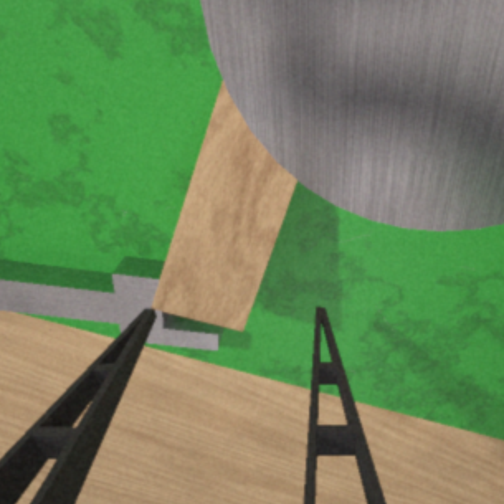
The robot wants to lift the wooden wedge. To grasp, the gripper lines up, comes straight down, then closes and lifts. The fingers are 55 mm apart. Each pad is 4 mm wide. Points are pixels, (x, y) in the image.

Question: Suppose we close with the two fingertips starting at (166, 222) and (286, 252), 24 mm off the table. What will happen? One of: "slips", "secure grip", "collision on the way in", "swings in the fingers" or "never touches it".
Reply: secure grip
